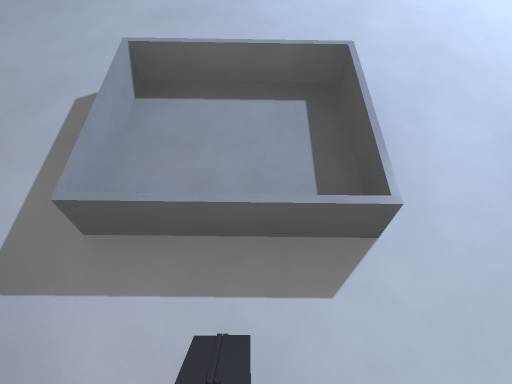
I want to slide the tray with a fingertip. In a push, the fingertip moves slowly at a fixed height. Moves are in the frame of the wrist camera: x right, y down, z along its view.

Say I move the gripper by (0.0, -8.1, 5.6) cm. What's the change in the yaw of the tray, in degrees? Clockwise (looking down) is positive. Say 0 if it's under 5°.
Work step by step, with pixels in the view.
The push goes from (222, 353) to (233, 147).
In the view, it goes mostly up.
The center of mass is at (235, 133). Projected to the push's height, it's at (235, 128).
The push's line passes through the center of mass.
Pushing up, through the center of mass, slides it with almost no turn.
Answer: 0

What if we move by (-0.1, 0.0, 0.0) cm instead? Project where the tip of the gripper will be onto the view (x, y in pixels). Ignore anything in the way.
(220, 353)
